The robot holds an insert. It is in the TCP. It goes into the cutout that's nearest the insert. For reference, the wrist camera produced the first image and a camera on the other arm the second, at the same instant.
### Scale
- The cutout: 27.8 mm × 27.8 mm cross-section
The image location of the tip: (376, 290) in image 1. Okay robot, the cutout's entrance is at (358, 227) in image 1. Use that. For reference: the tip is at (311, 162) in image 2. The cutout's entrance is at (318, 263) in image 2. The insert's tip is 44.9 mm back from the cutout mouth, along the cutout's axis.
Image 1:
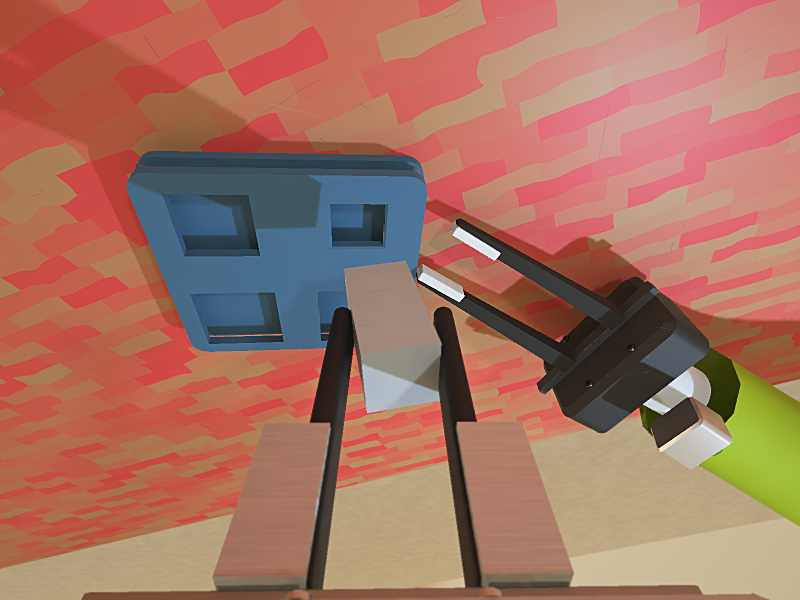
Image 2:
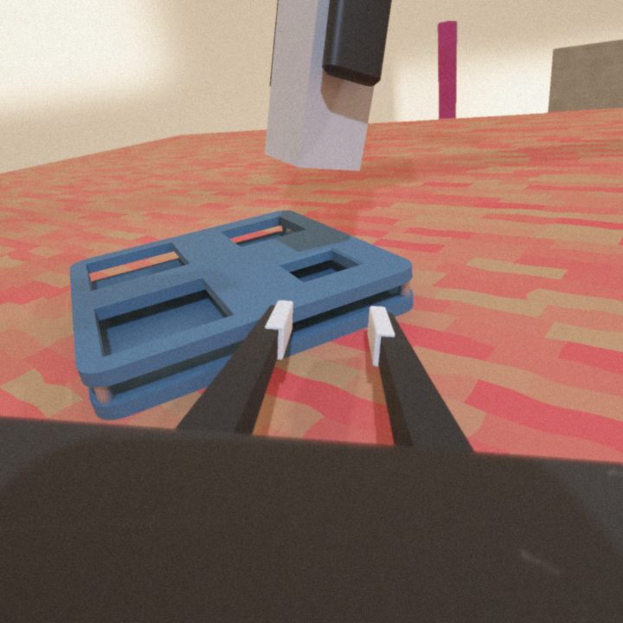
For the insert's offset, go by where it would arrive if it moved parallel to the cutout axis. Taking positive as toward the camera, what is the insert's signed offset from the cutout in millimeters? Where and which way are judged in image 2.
+6.8 mm

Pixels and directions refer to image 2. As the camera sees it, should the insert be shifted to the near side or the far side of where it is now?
the far side

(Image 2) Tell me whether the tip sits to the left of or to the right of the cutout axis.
right

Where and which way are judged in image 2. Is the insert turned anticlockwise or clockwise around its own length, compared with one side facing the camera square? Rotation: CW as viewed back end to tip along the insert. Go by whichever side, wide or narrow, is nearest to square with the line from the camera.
anticlockwise

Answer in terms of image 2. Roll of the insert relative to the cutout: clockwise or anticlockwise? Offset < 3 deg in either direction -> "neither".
anticlockwise

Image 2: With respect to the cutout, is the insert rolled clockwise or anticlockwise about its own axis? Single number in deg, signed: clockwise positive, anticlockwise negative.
-4

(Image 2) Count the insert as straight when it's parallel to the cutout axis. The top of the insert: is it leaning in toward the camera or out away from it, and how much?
Out away from the camera, 2 degrees

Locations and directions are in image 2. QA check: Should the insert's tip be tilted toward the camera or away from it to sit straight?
The tip should be tilted 2° away from the camera.

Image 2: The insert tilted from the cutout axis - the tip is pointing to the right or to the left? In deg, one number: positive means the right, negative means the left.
-15
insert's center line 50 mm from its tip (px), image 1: (397, 362)
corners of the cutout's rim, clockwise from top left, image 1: (330, 205), (386, 205), (383, 247), (331, 247)
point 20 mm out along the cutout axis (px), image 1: (359, 253)
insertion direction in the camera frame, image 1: [-0.09, -0.74, 0.67]
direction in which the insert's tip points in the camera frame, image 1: [-0.19, -0.54, 0.82]
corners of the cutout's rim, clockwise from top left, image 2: (278, 263), (331, 248), (361, 263), (304, 281)
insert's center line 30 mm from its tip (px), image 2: (322, 78)
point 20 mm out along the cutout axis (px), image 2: (313, 220)
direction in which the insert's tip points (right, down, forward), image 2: [-0.13, 0.90, 0.41]
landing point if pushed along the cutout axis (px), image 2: (324, 268)
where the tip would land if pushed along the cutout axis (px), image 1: (371, 228)
